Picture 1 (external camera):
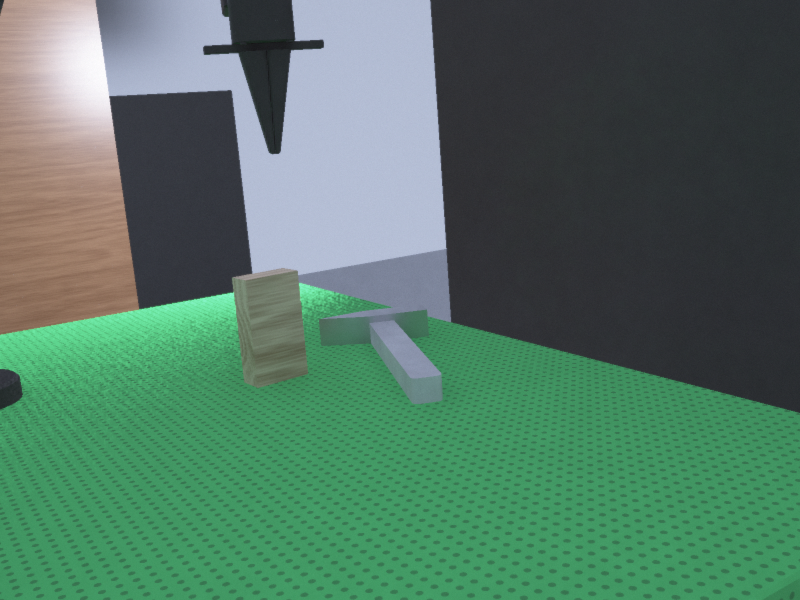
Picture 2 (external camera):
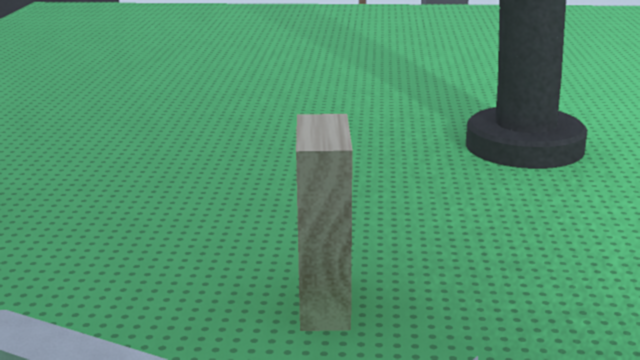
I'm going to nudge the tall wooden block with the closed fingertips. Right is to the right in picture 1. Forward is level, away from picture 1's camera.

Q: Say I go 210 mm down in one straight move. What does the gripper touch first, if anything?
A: The table
